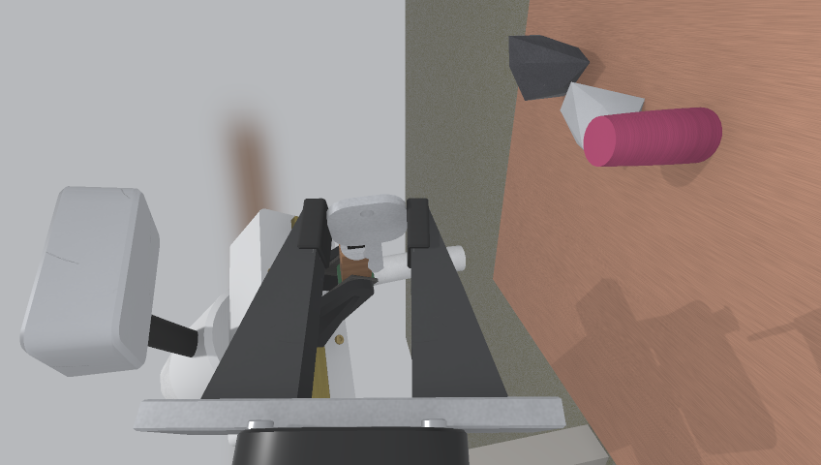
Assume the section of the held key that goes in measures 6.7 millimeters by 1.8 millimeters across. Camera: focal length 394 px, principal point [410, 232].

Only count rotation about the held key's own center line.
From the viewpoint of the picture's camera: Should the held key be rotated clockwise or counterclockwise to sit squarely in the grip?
Clockwise
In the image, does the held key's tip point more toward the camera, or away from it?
Away
